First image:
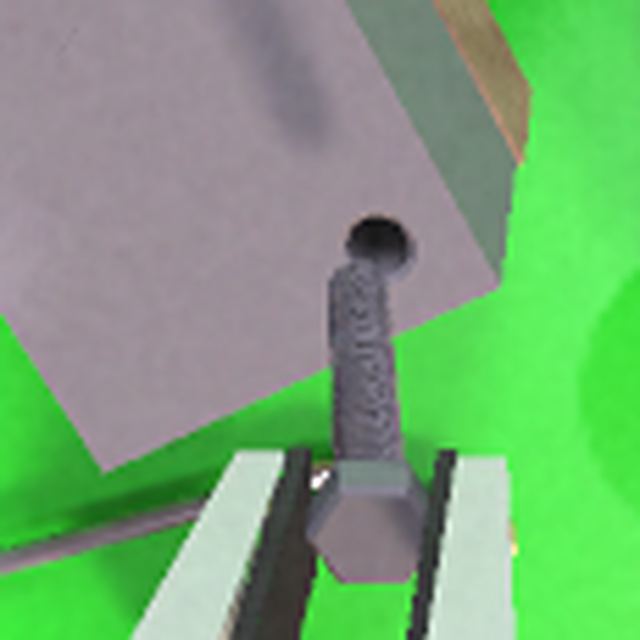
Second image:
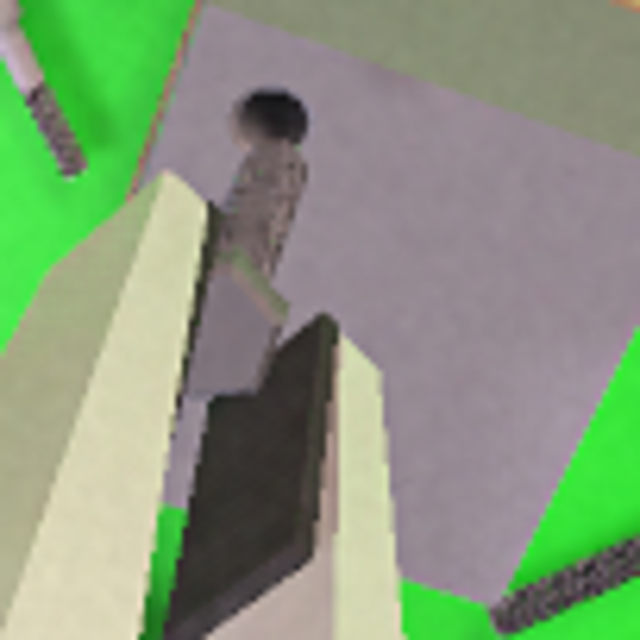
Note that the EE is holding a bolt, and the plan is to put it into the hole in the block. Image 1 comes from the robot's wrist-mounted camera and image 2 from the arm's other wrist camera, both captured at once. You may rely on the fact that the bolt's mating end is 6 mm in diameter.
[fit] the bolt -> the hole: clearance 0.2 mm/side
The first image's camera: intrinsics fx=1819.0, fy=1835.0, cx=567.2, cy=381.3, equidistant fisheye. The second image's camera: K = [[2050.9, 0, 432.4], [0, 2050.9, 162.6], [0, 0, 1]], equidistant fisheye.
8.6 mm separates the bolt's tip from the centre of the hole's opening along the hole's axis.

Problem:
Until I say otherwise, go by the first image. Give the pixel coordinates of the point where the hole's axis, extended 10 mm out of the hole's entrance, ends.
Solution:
x=365, y=288
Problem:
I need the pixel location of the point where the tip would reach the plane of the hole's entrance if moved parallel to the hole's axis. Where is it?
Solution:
x=368, y=253
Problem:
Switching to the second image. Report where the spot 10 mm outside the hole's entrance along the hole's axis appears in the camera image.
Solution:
x=263, y=173
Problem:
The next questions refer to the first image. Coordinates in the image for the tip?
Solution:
x=358, y=286
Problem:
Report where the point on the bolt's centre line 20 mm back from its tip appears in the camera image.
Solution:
x=364, y=395
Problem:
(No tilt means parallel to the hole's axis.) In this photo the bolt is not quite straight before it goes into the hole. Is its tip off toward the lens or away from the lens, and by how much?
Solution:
Toward the lens, 3°
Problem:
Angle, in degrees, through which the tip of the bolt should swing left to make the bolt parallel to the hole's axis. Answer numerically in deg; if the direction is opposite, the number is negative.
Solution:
-10
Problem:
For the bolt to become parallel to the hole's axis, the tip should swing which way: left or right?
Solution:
right
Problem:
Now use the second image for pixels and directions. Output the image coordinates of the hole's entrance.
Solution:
x=272, y=125
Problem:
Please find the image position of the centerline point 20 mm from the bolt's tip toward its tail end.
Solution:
x=245, y=240
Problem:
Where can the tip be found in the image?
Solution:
x=274, y=170
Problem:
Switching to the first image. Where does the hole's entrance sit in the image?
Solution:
x=376, y=249
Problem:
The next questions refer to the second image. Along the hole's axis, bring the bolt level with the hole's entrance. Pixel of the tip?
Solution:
x=282, y=129
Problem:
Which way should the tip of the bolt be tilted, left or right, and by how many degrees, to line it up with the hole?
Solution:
Left, 3 degrees
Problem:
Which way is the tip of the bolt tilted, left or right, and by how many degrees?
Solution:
Right, 3 degrees
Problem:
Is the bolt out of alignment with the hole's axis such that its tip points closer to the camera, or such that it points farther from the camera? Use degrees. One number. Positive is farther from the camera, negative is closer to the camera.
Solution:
9
